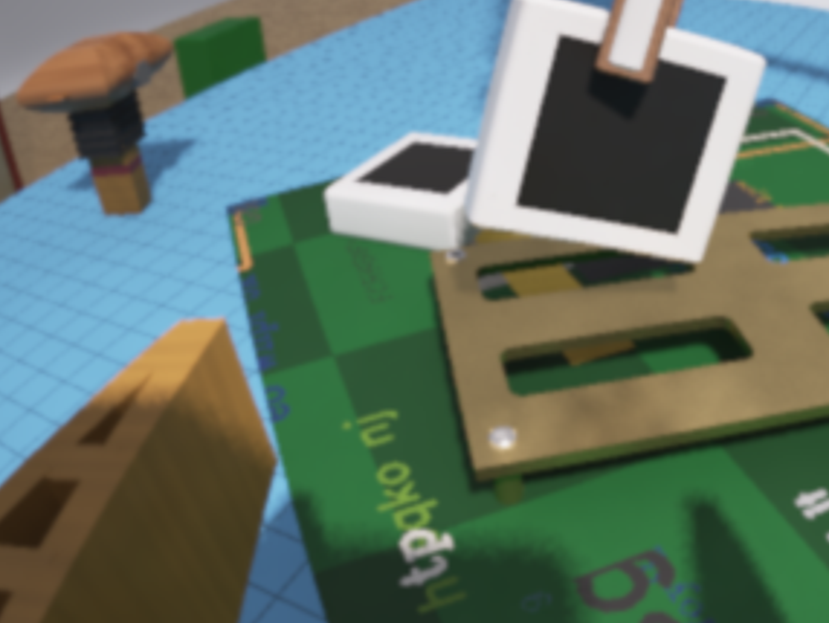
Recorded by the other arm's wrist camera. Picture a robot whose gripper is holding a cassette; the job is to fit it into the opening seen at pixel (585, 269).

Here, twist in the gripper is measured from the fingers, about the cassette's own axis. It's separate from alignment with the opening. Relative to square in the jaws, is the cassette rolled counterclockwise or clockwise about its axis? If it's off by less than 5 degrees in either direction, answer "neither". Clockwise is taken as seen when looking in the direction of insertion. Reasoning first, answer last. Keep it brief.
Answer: Across its lower end, its midline runs from (469, 215) to (686, 252)
Square in the fingers, that would run from (473, 202) to (693, 267)
So it's rolled about 23° counterclockwise
=> Counterclockwise
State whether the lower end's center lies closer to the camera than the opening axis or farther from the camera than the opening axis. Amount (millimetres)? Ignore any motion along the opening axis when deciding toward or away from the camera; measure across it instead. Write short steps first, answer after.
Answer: Lower end at (582, 233), opening at (585, 269)
Gap along the axis ≈ 18.2 mm
Pushed straight in, it lands at (584, 314)
Its miss has a component of 45.6 px closer to the camera
Scale that way ≈ 2.51 px/mm
Offset = 45.6 / 2.51 = 18.2 mm
=> 18.2 mm closer
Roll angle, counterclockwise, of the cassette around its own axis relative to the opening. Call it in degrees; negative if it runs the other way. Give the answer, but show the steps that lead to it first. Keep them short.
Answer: Across its lower end, its midline runs from (469, 215) to (686, 252)
Matched to the opening, that would run from (470, 216) to (685, 251)
So it's rolled about 1° clockwise
=> -1
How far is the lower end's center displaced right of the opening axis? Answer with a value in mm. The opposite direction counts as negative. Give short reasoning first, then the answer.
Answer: Lower end at (582, 233), opening at (585, 269)
Gap along the axis ≈ 18.2 mm
Pushed straight in, it lands at (584, 314)
Its miss has a component of 2.3 px left
Scale that way ≈ 4.82 px/mm
Offset = 2.3 / 4.82 = 0.5 mm
=> -0.5
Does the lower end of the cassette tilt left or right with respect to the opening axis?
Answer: Left
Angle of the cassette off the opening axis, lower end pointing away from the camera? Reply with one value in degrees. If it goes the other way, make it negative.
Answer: -10
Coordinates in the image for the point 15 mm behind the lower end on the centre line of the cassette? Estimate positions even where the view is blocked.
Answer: (603, 158)
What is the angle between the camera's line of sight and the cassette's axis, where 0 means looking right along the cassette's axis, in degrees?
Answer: 73
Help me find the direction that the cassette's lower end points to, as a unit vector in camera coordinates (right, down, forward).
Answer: [-0.27, 0.84, 0.46]
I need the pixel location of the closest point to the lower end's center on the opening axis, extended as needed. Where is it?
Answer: (584, 193)
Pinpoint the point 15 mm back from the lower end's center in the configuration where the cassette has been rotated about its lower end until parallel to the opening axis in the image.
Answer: (581, 160)
